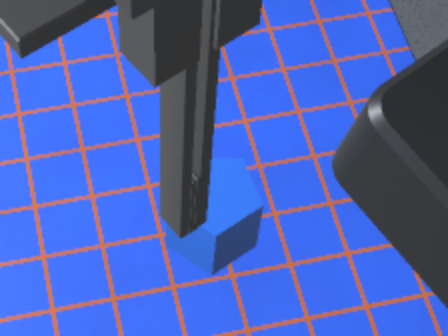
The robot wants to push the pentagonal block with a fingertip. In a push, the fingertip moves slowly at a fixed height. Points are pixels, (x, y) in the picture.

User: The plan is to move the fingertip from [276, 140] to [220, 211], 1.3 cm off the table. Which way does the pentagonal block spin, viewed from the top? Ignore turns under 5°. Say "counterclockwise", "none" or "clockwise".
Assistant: none
